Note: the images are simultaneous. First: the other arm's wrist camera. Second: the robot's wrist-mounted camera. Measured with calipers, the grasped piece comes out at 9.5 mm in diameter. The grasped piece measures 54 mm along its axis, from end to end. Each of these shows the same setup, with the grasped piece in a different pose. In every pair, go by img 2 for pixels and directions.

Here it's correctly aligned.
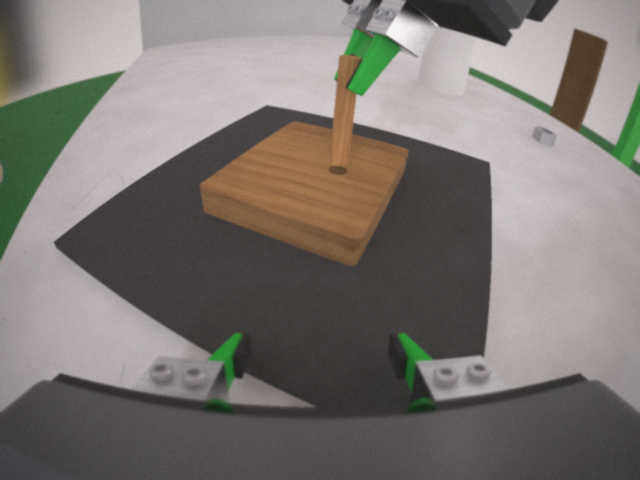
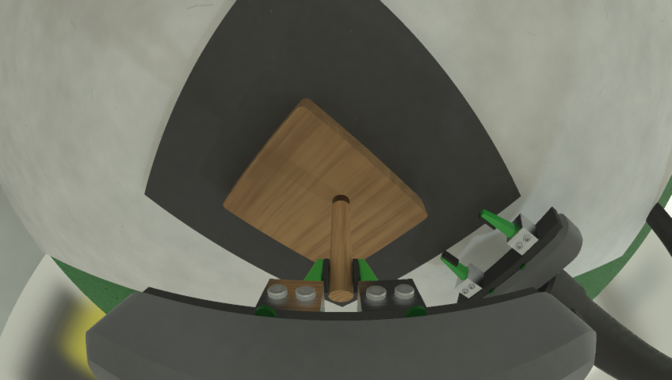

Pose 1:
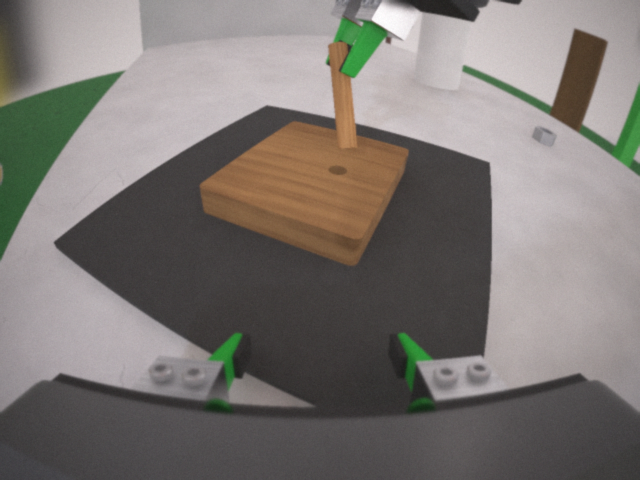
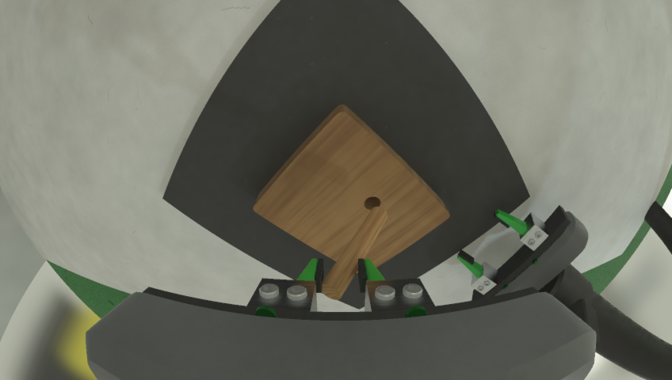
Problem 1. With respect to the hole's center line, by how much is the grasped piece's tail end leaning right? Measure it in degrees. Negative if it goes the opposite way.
-27

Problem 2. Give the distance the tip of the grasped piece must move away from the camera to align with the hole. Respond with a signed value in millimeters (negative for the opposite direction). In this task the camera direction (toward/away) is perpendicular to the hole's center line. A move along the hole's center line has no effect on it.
3
